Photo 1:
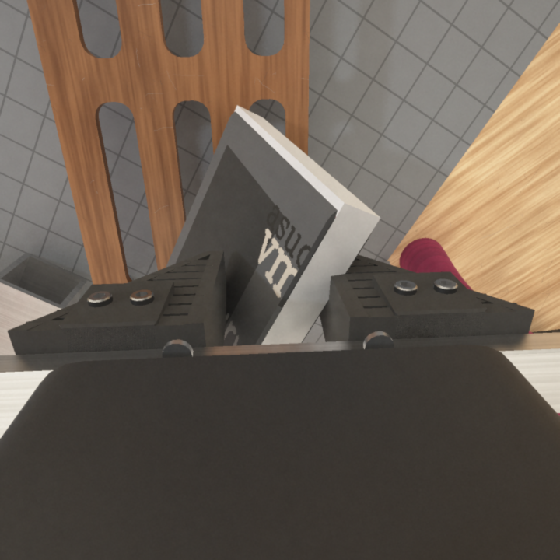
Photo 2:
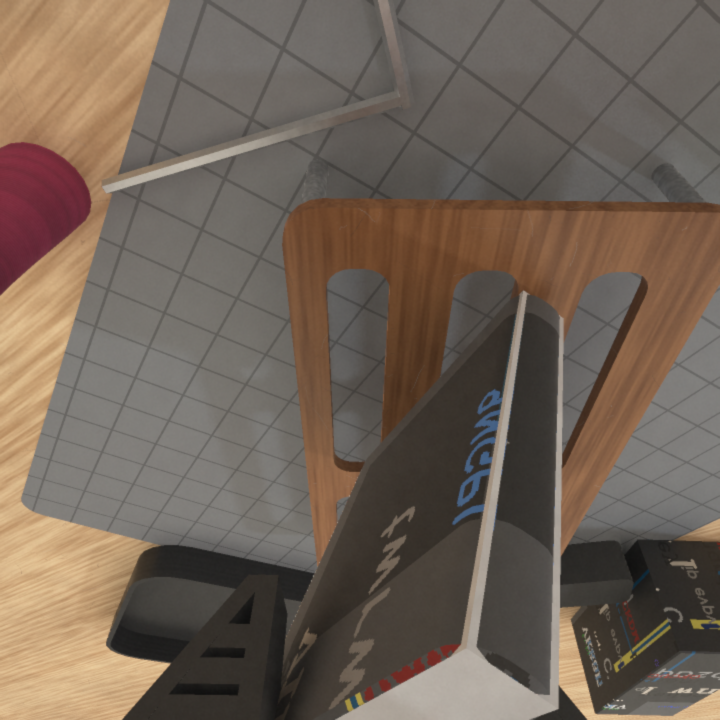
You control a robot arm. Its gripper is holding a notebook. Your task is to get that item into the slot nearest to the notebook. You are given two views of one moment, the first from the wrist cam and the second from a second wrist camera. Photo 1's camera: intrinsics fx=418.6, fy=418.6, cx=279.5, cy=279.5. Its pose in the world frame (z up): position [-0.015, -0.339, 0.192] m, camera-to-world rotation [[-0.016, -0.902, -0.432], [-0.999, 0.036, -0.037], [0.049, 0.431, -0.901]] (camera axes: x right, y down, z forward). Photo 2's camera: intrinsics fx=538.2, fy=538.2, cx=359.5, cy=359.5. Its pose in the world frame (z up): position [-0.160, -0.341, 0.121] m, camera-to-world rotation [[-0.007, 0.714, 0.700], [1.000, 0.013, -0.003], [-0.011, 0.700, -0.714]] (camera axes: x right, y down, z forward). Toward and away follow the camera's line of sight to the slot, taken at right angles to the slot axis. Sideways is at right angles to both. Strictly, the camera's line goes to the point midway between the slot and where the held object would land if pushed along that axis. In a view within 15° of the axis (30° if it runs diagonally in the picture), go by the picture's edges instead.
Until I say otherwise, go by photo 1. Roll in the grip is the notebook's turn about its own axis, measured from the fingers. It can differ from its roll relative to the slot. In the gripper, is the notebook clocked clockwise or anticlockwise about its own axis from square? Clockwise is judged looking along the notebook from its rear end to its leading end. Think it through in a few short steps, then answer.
Across its leading end, its midline runs from (177, 276) to (249, 112)
Square in the fingers, that would run from (218, 276) to (198, 104)
So it's rolled about 29° clockwise
=> Clockwise

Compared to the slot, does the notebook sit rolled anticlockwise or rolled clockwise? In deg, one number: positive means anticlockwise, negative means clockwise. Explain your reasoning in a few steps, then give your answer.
Across its leading end, its midline runs from (177, 276) to (249, 112)
Matched to the slot, that would run from (216, 277) to (202, 103)
So it's rolled about 28° clockwise
=> -28

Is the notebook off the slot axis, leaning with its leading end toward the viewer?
Yes

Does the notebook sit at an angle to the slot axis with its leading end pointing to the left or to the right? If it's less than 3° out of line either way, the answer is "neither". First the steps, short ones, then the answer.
Leading end at (210, 201)
50 mm back along its center line: (247, 272)
If it were straight, that would be at (192, 248)
The difference has a component of 61.1 px to the right
At about 3.48 px/mm, that's 61.1 / 3.48 = 17.6 mm
Its rear end leans asin(17.6 / 50) = 21° that way, so its leading end points to the left
=> Left

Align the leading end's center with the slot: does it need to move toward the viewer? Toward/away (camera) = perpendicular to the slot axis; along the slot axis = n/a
No

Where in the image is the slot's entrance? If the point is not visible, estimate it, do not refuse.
(199, 202)

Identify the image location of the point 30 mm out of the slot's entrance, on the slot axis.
(188, 226)

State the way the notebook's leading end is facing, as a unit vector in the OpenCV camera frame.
[-0.35, -0.56, 0.75]

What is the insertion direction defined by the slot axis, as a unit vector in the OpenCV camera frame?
[-0.05, -0.43, 0.90]

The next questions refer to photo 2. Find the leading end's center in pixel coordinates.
(448, 403)

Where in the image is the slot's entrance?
(464, 391)

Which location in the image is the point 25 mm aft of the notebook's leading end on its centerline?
(427, 471)

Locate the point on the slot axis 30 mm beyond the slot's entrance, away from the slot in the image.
(482, 494)

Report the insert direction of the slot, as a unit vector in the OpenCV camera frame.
[0.01, -0.70, 0.71]

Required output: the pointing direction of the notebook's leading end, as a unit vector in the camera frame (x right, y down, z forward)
[0.31, -0.52, 0.80]

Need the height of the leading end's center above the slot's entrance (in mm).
3.5 mm

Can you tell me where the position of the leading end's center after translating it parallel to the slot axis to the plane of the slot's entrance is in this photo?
(446, 393)

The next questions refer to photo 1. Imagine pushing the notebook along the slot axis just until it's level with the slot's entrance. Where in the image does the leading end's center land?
(211, 199)
